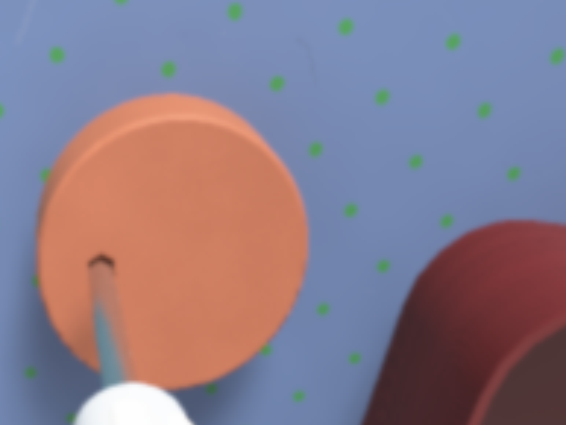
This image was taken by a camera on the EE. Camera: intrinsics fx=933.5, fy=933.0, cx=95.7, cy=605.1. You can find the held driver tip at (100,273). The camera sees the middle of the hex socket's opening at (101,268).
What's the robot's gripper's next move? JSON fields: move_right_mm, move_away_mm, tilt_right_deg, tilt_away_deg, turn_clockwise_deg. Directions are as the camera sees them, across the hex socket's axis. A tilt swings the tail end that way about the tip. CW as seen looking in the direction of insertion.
{"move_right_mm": 0.6, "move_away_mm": 1.5, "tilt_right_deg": 0, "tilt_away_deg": 0, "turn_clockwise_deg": -1}
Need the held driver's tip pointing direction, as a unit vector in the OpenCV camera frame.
[-0.06, -0.63, 0.78]
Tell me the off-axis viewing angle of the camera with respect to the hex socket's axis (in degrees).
19
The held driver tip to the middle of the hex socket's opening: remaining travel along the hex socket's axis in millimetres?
7.3 mm
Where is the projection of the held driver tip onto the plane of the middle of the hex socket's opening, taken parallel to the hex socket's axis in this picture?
(98,262)
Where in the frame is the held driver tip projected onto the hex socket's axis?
(103,280)
